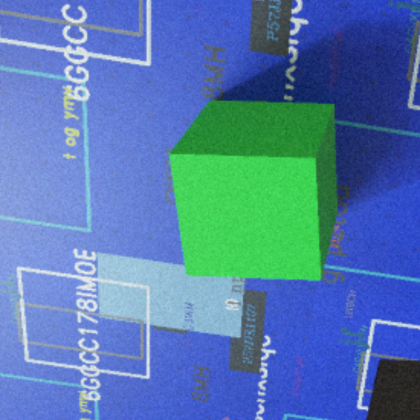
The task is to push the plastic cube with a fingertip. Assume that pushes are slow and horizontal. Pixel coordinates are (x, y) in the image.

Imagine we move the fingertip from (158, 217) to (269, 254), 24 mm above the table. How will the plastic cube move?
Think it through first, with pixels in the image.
In the image, it goes mostly right.
The center of mass is at (262, 186).
The push's line passes below the center of mass.
Pushing right, below the center of mass, turns it counterclockwise.
Answer: It slides, and turns counterclockwise by about 50° (seen from above).
